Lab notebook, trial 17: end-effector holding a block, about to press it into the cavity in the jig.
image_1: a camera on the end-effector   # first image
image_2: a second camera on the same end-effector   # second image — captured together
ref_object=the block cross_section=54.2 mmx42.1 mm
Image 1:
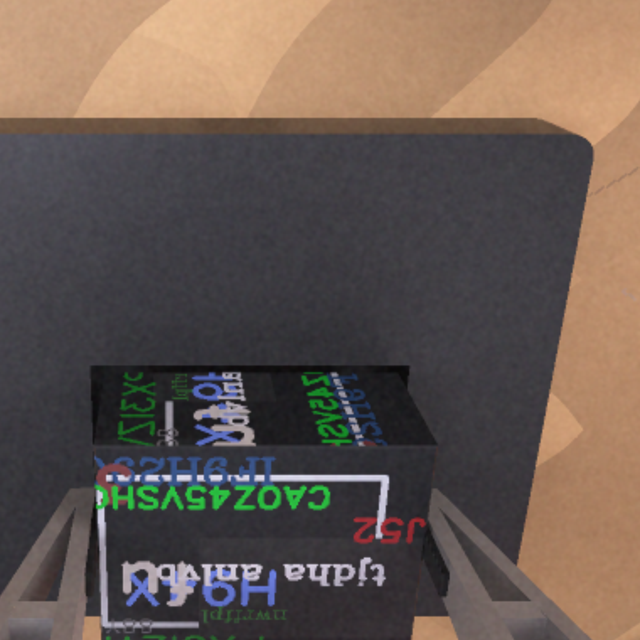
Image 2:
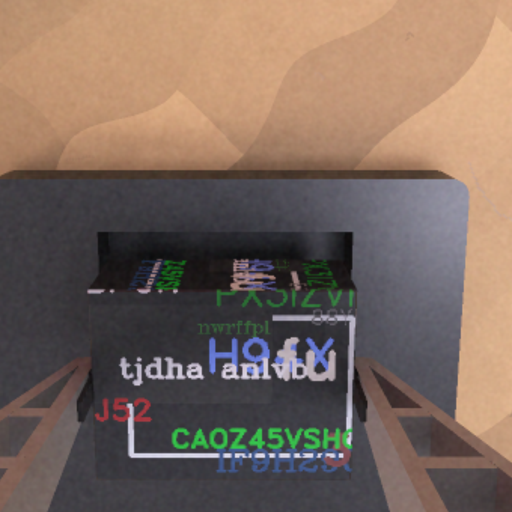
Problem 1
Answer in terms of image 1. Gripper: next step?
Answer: Move the block 2.9 mm away from the camera. Then guide it straight in.
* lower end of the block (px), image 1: (247, 466)
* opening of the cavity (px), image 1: (245, 472)
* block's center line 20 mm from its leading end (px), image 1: (258, 541)
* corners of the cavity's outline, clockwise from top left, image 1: (90, 365), (410, 365), (386, 569), (97, 569)
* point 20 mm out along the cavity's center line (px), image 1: (256, 546)
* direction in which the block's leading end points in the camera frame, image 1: [0.00, -0.33, 0.95]
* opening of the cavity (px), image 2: (225, 328)
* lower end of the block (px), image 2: (225, 343)
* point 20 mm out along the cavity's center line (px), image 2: (223, 364)
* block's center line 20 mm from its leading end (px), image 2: (223, 381)
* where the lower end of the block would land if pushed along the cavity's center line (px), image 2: (225, 340)
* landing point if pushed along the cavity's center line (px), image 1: (246, 460)

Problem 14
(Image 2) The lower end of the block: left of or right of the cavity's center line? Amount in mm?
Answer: right, 0.2 mm
